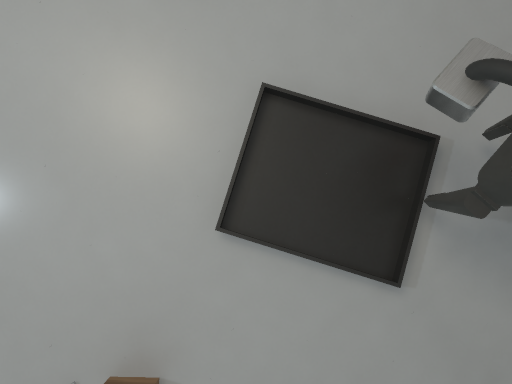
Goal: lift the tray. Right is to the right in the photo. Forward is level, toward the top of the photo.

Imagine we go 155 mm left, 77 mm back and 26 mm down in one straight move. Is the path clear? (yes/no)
no
